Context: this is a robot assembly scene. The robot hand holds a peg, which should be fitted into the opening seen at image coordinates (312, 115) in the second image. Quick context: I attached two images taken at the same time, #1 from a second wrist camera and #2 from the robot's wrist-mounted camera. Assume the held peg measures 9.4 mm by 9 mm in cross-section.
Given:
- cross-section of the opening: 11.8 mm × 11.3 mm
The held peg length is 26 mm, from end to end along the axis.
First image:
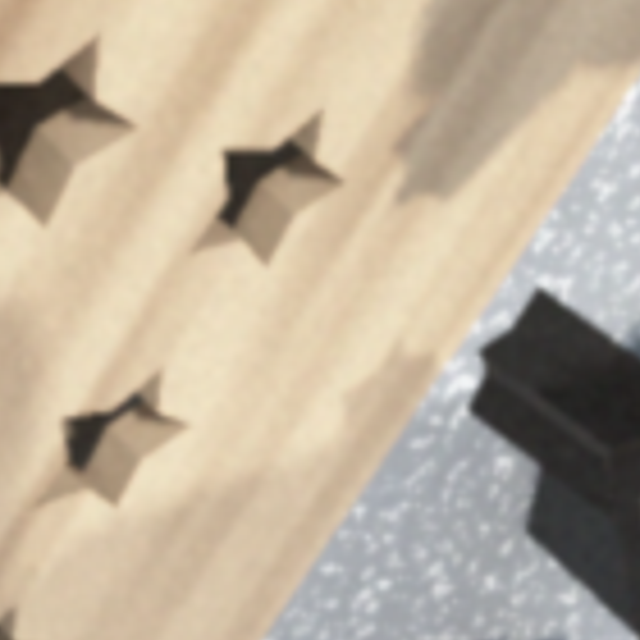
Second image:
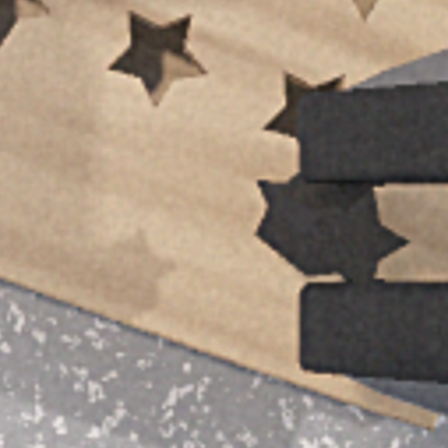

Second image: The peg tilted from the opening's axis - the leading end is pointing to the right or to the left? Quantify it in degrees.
left, 1°
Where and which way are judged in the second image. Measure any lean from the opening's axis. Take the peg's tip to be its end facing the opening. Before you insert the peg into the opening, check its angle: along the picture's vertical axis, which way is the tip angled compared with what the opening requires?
Up
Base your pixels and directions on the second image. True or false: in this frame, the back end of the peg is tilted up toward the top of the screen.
False
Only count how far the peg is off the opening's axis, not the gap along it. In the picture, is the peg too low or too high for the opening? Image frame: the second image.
It's too low in the picture.
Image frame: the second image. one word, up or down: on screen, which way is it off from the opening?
down
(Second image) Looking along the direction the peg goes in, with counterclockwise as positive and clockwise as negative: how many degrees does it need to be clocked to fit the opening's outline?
-20°
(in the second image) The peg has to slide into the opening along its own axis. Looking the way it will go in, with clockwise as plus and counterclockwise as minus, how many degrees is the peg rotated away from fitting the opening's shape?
-20°
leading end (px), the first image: (513, 347)
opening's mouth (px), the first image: (270, 193)
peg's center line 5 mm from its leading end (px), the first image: (574, 392)
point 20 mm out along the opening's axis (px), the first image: (496, 399)
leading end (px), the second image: (292, 207)
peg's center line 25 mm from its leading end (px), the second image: (351, 240)
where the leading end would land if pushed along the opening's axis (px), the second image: (272, 209)
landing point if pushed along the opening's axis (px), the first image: (379, 228)
